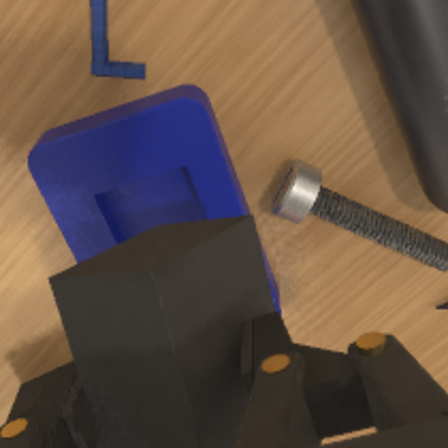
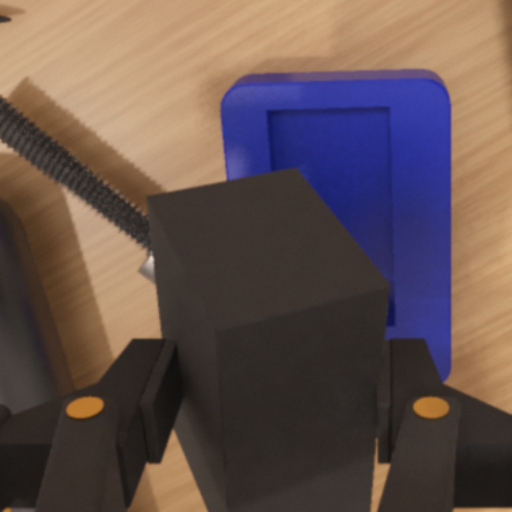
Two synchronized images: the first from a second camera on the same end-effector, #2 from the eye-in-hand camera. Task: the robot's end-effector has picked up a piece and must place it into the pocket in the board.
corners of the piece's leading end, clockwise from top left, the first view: (158, 224), (254, 213), (303, 429), (211, 423)

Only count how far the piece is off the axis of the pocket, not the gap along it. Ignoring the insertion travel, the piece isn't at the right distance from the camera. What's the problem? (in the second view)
It's too far from the camera.

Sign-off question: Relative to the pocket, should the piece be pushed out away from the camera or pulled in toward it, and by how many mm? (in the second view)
In toward the camera, 5.3 mm

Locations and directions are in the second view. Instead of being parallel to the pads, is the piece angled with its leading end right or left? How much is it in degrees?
left, 26°

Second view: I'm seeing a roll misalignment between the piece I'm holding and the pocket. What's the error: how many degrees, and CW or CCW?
2° CW

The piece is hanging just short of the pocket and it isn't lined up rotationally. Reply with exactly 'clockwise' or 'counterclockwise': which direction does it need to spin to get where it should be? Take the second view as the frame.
counterclockwise

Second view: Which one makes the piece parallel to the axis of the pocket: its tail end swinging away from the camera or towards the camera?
towards
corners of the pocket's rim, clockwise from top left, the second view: (266, 109), (389, 106), (395, 326), (283, 329)
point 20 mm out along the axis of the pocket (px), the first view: (169, 303)
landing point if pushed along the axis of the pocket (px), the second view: (258, 227)
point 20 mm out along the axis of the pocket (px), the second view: (328, 258)
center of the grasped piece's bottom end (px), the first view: (231, 327)
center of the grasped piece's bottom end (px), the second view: (229, 301)
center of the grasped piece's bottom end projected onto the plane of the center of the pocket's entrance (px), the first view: (231, 243)
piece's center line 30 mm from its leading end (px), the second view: (296, 422)
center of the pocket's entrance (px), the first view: (175, 262)
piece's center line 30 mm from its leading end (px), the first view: (145, 394)
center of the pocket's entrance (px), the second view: (333, 223)

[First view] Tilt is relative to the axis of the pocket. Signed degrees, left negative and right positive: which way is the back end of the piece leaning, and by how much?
-31°
